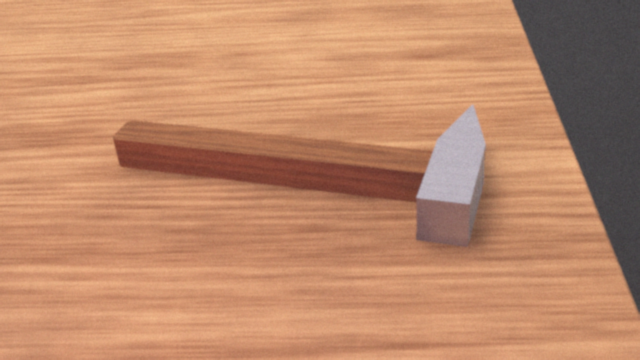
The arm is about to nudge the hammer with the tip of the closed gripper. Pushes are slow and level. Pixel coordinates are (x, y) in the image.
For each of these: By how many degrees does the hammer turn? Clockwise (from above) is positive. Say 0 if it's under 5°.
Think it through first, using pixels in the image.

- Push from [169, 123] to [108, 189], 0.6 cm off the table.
Center of mass: [433, 176]
Looking along the push, its line passes 21.6 cm right of the center of mass.
Pushing on the right turns it counterclockwise.
Answer: -19
